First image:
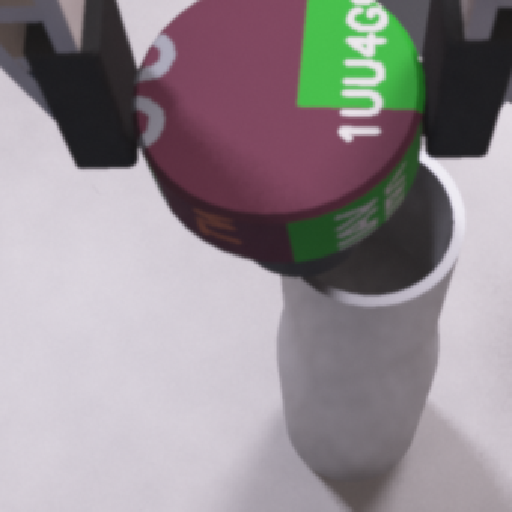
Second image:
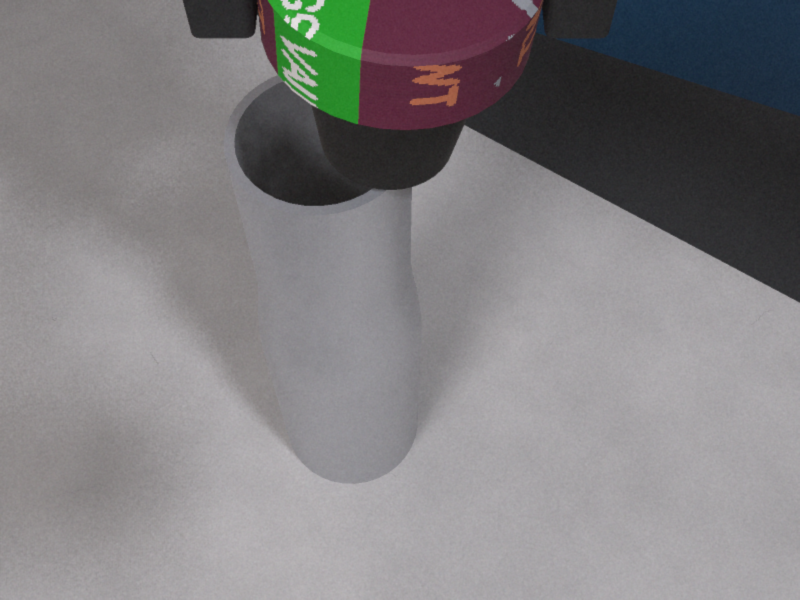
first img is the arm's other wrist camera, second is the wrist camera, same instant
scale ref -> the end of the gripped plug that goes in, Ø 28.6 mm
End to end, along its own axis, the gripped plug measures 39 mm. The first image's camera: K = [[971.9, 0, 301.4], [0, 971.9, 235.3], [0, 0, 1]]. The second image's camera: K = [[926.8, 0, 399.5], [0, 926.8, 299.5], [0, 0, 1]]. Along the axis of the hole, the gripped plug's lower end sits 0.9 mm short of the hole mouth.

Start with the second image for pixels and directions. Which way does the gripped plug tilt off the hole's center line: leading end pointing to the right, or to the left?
left
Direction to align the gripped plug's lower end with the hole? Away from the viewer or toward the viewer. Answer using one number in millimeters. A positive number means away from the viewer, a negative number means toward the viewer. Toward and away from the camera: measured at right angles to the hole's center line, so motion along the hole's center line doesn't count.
1
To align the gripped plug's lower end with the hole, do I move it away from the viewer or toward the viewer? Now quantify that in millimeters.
away, 1 mm
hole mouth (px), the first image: [369, 217]
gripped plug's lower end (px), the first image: [300, 215]
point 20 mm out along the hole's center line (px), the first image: [375, 159]
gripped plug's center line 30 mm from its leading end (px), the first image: [282, 122]
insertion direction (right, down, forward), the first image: [0.02, 0.43, 0.90]
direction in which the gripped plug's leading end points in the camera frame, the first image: [0.08, 0.42, 0.90]
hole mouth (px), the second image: [318, 137]
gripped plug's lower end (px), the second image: [387, 135]
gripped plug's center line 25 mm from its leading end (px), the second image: [396, 26]
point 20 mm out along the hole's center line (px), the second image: [308, 53]
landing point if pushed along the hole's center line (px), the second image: [387, 138]
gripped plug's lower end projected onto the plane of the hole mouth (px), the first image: [300, 217]
